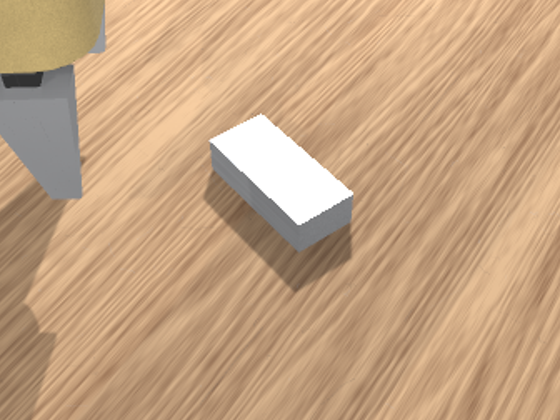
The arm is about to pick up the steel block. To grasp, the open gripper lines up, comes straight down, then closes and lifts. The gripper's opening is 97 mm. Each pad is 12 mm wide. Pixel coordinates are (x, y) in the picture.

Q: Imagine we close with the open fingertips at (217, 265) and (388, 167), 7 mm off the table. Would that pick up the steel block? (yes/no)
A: yes
